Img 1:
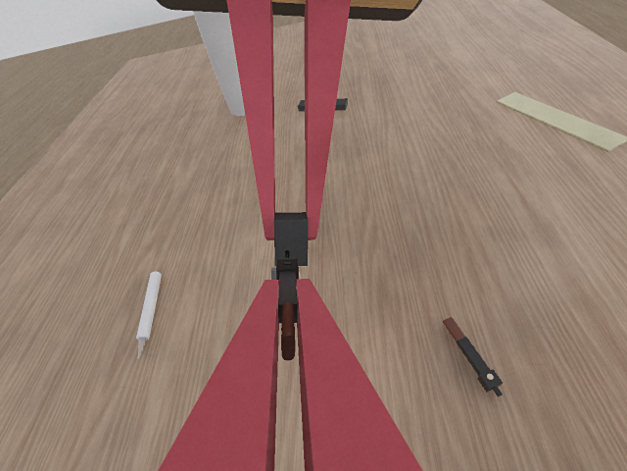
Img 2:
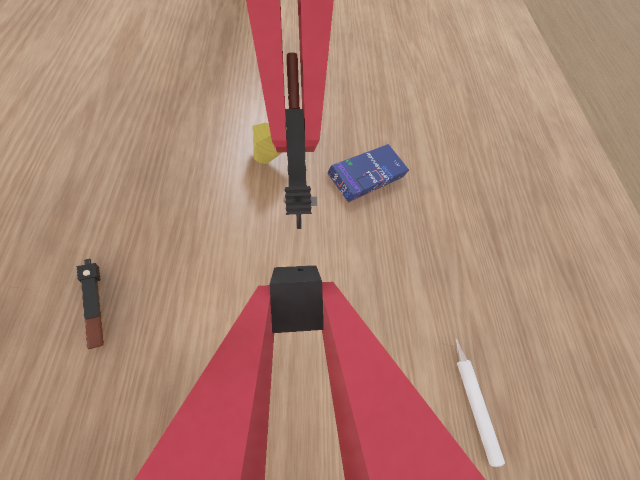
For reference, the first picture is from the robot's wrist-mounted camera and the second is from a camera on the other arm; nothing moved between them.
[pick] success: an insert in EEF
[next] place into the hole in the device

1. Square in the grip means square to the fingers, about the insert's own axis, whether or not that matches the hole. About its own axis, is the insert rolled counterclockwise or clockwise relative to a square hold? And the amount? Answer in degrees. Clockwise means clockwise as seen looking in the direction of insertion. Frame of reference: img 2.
Can't tell exactly from this view: somewhere between 20 degrees clockwise and 13 degrees counterclockwise. I'd look again from closer, or from another side.
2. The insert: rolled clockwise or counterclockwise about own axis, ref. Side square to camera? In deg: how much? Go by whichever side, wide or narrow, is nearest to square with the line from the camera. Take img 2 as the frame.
Hard to tell from this view: somewhere between 10 degrees clockwise and 36 degrees counterclockwise. I'd look again from closer, or from another side.
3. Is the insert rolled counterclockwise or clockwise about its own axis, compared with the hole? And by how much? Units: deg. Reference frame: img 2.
Unclear from this view: somewhere between 9 degrees clockwise and 24 degrees counterclockwise. A closer look or another angle would help.
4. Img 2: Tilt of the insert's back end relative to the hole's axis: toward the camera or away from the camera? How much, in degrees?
0 degrees
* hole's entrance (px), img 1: (287, 254)
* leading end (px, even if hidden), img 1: (287, 265)
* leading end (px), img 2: (299, 228)
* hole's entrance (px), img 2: (300, 269)
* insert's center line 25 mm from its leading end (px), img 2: (296, 156)
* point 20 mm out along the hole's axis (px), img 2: (298, 214)
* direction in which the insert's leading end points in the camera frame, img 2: [0.03, 0.99, 0.13]
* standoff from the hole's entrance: 14.9 mm
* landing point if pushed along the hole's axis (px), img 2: (300, 269)
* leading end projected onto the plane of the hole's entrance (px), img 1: (287, 254)
